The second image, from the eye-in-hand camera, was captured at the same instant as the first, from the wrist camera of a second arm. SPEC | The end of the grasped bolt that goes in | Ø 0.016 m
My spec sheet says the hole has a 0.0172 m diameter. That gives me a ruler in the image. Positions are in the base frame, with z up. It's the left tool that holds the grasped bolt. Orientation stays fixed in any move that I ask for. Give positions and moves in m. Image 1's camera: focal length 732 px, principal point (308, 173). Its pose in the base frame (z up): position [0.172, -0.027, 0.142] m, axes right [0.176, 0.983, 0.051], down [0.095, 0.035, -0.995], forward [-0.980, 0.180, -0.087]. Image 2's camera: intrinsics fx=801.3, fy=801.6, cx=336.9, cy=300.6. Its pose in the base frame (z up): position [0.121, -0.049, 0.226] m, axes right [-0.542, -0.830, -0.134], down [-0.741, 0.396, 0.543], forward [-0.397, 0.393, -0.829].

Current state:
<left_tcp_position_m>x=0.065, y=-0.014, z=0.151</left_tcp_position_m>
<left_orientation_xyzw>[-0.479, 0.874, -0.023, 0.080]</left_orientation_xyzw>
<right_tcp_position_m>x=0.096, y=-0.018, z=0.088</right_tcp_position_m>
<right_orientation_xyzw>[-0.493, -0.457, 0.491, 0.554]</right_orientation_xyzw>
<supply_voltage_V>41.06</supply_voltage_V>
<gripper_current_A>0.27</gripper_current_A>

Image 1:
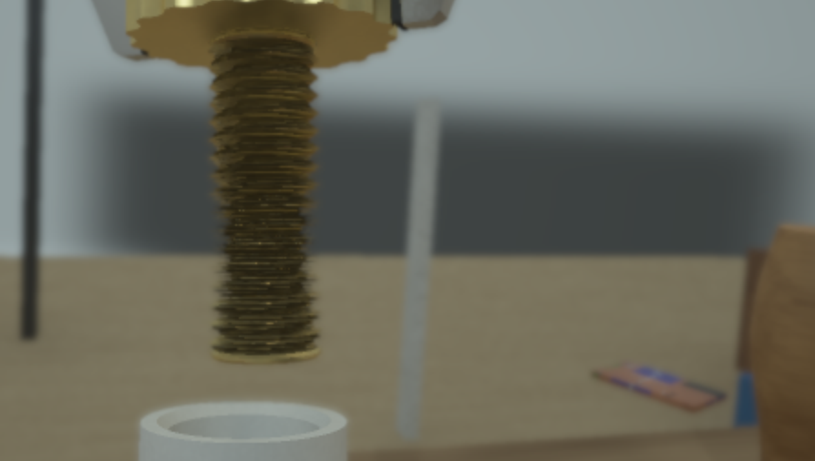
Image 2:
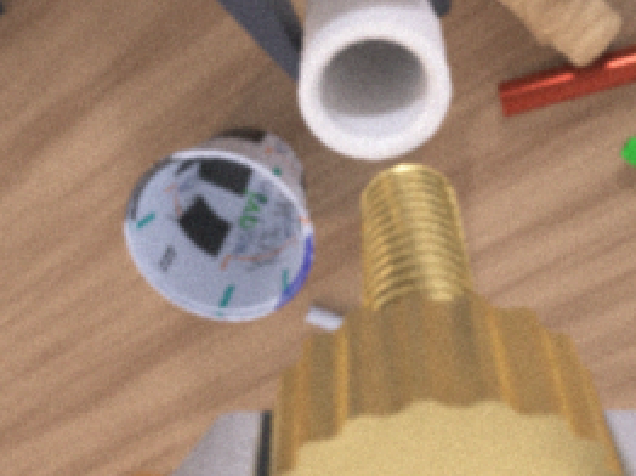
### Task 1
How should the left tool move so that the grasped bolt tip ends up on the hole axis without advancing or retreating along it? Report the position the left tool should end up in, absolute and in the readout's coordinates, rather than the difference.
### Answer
x=0.082, y=-0.019, z=0.155

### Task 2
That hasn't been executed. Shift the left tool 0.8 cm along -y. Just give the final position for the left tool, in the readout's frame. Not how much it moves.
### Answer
x=0.065, y=-0.022, z=0.151
